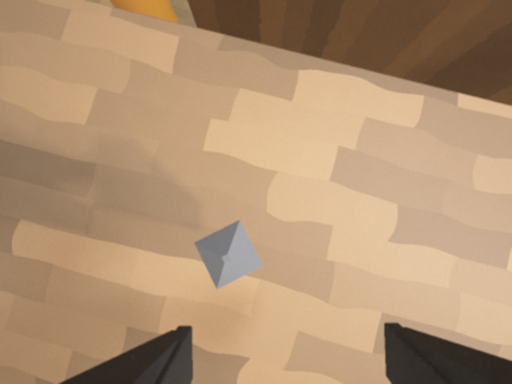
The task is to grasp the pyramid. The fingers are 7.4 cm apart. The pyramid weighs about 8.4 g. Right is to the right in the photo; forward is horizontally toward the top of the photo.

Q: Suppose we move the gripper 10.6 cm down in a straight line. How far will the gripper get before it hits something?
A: About 8.9 cm
